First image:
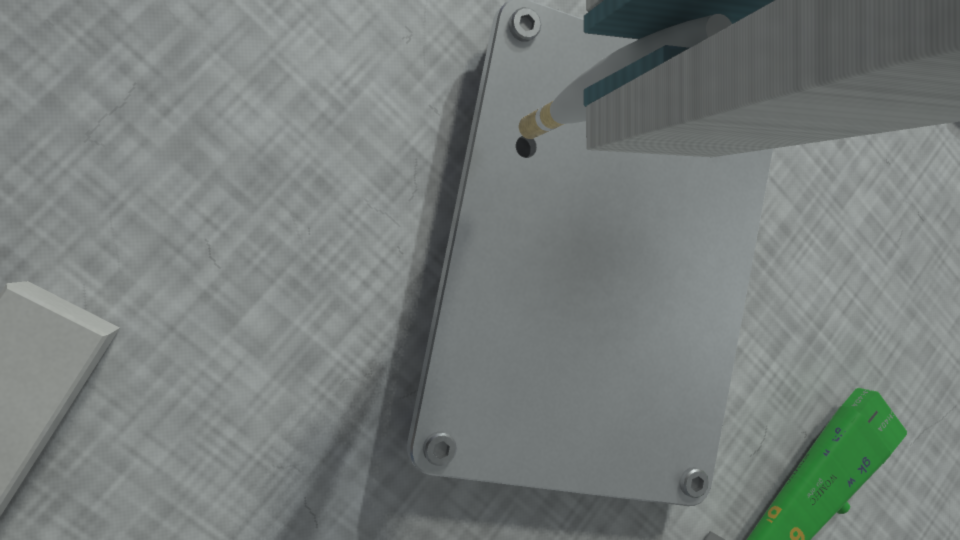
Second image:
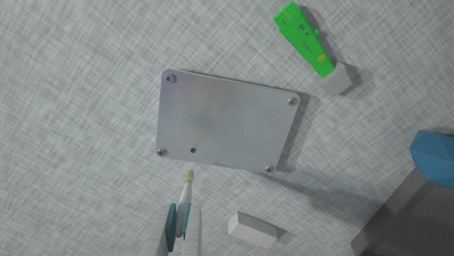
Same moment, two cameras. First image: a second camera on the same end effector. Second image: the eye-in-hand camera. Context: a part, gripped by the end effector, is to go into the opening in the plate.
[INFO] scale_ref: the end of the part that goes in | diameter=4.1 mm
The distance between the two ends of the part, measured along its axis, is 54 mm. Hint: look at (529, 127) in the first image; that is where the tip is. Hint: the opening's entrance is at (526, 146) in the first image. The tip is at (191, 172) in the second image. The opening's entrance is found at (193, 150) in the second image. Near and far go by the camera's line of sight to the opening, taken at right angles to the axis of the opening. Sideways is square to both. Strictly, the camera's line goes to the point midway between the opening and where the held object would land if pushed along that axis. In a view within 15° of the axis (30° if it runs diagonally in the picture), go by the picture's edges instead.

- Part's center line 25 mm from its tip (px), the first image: (595, 93)
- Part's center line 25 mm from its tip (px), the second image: (186, 197)
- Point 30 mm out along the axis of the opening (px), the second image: (189, 175)
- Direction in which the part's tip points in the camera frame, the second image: [0.00, -0.46, 0.89]
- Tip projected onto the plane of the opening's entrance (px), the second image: (193, 157)
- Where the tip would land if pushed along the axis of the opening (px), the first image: (494, 143)
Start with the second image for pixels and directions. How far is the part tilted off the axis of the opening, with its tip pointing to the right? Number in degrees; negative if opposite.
1
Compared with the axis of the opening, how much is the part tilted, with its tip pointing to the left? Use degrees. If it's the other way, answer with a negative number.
-1
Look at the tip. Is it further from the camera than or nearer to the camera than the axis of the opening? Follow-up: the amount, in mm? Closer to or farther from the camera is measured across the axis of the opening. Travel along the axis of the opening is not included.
6.6 mm further
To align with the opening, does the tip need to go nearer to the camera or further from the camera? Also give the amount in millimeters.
6.6 mm nearer
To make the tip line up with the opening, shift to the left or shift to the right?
Left
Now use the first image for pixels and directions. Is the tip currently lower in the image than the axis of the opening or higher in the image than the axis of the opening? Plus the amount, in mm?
3.0 mm higher
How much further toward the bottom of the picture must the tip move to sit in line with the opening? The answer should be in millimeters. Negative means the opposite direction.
3.0
